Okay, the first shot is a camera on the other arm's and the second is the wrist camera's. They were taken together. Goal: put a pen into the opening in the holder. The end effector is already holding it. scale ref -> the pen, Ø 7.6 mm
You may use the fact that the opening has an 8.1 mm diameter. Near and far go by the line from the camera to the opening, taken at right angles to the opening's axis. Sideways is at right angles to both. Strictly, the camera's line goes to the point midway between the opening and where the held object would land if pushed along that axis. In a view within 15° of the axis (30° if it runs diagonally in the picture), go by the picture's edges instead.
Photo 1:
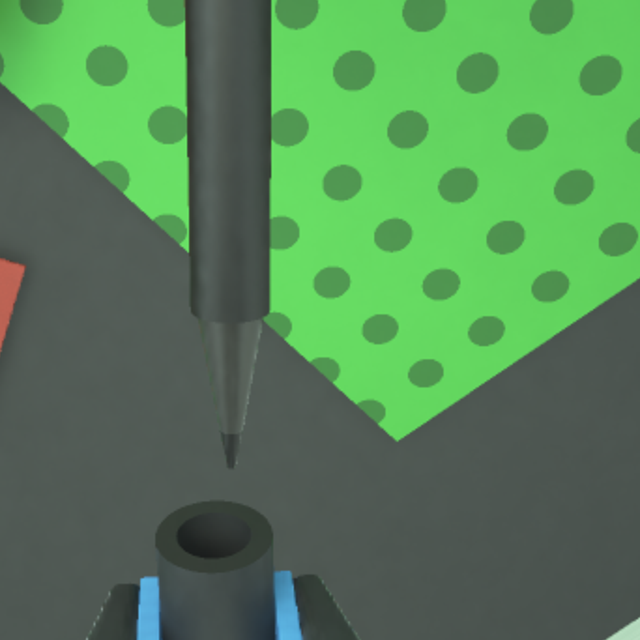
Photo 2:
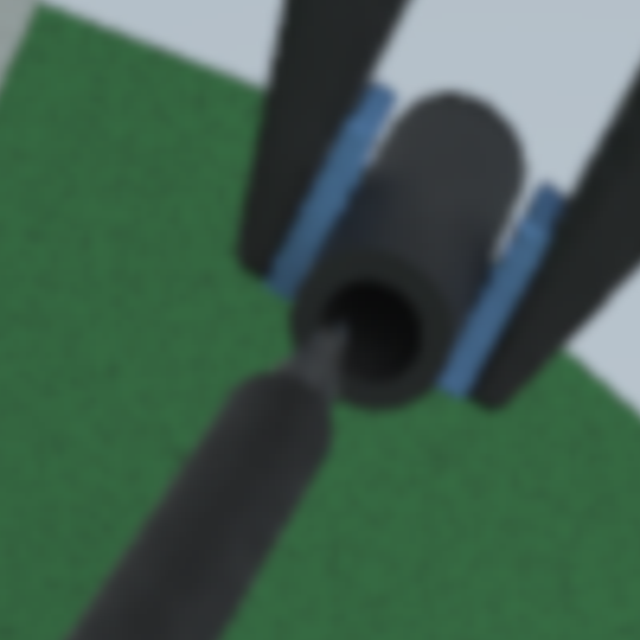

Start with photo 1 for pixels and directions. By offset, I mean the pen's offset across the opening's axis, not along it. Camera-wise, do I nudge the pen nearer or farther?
farther
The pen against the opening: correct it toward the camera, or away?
away
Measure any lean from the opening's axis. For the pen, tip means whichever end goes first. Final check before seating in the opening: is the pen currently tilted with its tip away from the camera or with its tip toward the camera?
It is tilted with its tip 3° toward the camera.
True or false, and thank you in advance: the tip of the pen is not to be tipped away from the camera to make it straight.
False
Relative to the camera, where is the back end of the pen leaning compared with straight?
Away from the camera
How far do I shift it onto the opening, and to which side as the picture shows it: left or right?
2.2 mm to the left
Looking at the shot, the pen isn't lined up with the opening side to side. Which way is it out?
Right
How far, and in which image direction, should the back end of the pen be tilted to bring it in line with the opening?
2° to the left
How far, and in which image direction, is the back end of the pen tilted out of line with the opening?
2° to the right
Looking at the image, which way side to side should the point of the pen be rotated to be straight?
Right
